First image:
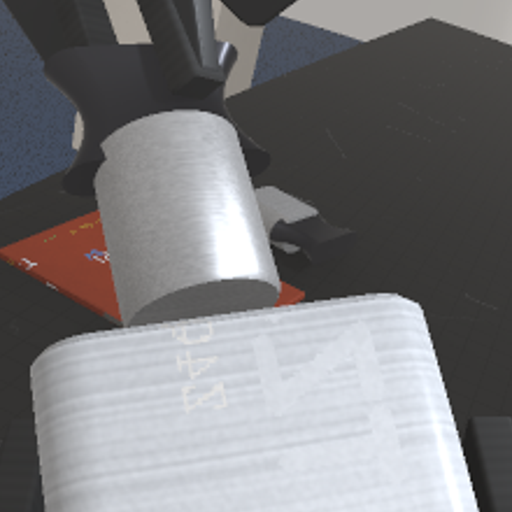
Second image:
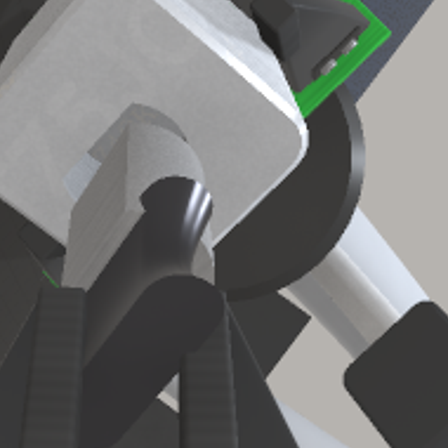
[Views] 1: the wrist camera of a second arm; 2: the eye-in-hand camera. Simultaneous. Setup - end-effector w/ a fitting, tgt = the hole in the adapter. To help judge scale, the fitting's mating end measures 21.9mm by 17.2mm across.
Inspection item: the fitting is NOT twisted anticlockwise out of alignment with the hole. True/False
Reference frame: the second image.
False

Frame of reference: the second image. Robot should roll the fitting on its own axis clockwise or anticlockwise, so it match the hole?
clockwise

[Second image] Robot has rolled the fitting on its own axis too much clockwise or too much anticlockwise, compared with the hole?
anticlockwise

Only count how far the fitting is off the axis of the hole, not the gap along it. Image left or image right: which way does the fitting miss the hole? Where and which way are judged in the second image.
Image right

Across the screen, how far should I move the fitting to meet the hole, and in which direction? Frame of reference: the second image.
1.5 mm to the left

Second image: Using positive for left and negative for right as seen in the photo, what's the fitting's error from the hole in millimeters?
-1.5 mm

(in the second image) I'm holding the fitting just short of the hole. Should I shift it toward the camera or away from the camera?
I should shift it away from the camera.

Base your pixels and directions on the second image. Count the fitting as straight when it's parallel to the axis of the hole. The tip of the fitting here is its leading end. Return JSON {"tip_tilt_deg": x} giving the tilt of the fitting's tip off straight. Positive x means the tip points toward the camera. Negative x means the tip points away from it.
{"tip_tilt_deg": 5}

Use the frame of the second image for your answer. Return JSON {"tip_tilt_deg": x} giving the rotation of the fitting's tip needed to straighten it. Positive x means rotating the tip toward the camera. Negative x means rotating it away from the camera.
{"tip_tilt_deg": -5}

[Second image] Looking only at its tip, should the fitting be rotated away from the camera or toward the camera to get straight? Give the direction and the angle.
Away from the camera, 5°
